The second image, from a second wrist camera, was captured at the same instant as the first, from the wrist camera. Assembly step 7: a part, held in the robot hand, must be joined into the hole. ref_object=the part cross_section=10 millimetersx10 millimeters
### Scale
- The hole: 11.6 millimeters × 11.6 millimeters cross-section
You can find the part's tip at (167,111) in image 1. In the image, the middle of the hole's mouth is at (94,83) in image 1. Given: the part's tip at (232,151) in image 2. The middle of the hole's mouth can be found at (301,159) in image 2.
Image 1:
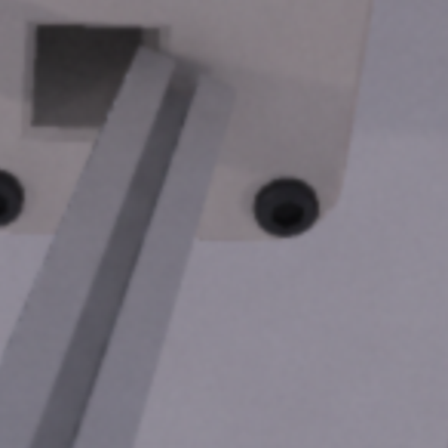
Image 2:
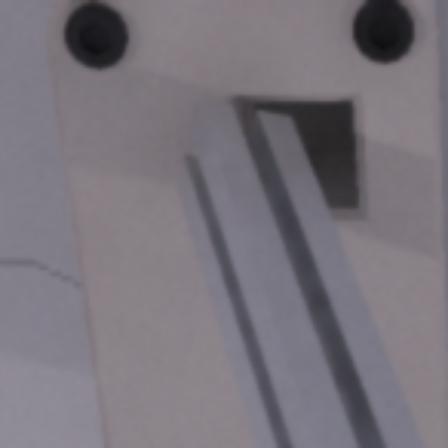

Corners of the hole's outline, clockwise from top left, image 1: (36,29), (160,33), (150,135), (31,132)

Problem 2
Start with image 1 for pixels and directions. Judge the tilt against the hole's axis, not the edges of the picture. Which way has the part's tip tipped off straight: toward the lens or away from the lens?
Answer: Away from the lens, by 12°.

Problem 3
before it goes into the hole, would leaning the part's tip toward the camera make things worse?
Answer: no

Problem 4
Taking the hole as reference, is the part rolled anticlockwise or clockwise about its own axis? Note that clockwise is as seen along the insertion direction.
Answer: Clockwise

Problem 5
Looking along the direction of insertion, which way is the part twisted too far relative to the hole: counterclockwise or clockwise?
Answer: clockwise

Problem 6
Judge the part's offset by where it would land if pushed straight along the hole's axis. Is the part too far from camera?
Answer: Yes

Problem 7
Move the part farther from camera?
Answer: No
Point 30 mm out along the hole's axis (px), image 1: (105,281)
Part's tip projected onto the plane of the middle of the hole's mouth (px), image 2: (234,145)
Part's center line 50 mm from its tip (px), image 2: (331,429)
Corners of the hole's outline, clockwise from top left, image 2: (241,105), (353,103), (359,211), (251,214)
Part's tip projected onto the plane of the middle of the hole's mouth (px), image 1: (166,100)
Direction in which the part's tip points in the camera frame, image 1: [0.28, -0.42, 0.86]
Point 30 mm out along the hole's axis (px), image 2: (290,266)
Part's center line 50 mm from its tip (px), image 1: (69,377)
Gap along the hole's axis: 2 mm

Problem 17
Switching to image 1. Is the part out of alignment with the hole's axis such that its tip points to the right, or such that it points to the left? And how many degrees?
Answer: Right, 11°

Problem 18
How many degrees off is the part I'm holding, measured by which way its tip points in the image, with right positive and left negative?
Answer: 11°

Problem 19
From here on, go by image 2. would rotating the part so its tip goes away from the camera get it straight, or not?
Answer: yes

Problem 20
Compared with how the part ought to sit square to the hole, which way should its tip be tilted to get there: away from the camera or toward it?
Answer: Away from the camera

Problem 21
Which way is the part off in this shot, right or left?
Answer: It's off to the left.
